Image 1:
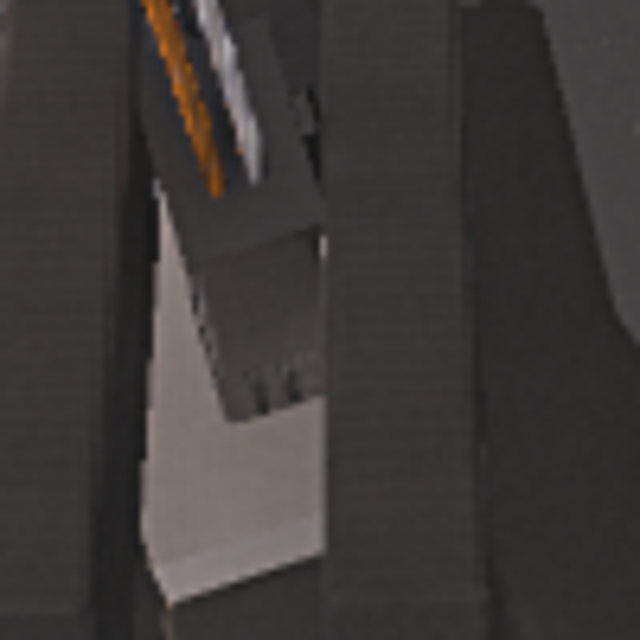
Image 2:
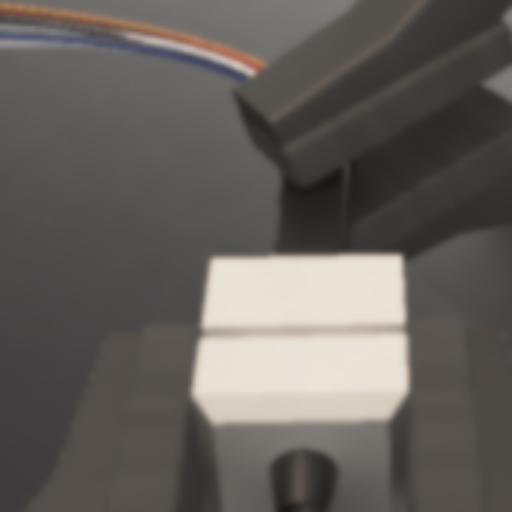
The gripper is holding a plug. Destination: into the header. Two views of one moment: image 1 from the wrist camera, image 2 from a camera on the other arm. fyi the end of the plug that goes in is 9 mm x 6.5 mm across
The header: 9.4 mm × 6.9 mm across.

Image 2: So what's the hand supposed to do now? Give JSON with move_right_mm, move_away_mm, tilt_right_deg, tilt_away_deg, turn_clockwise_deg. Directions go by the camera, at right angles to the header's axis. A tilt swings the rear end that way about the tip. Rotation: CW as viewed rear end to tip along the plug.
{"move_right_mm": 0.1, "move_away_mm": -0.1, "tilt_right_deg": 0, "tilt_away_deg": 0, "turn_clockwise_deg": 0}
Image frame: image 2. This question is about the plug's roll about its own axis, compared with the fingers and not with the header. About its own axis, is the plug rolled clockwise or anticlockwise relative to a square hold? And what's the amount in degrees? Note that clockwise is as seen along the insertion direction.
Anticlockwise, 16°
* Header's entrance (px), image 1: (260,331)
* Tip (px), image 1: (253,285)
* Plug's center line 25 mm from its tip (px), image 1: (226,149)
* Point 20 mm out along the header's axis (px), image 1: (242,237)
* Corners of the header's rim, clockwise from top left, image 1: (182,273), (293,238), (341,390), (227,428)
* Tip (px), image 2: (311,268)
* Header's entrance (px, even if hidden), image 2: (310,321)
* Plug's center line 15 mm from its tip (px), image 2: (314,198)
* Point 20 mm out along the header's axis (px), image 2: (314,220)
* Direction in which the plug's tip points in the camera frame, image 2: [0.01, 0.55, -0.83]
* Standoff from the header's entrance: 10.1 mm
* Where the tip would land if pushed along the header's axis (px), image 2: (309,321)
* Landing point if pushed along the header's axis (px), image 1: (262,329)
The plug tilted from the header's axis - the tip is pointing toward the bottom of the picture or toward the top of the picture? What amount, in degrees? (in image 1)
0°
